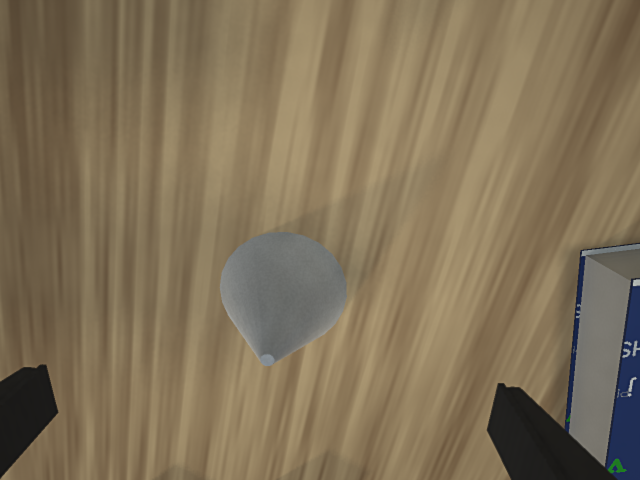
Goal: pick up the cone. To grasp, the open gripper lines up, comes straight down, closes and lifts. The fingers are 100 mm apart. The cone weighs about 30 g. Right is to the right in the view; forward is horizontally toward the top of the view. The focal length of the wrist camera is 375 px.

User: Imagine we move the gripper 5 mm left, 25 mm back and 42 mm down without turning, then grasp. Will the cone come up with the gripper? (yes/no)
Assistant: no

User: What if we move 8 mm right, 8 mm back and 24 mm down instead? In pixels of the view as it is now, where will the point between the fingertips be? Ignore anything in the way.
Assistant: [310, 359]

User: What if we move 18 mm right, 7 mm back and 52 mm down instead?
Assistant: [342, 310]

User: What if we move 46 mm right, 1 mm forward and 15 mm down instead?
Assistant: [456, 354]

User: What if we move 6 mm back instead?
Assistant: [273, 419]
